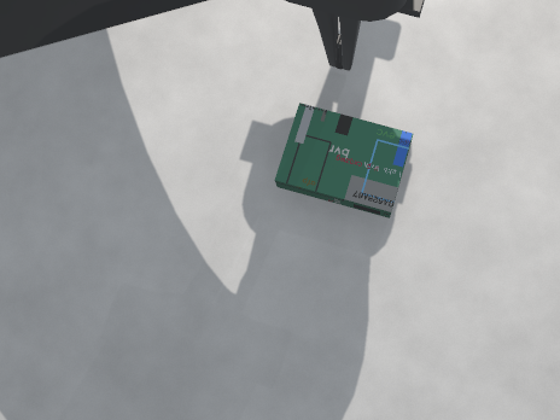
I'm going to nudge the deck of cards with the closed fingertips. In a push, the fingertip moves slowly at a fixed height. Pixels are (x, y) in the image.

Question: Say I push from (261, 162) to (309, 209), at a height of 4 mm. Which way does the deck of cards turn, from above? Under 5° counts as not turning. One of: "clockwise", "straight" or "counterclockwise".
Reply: counterclockwise
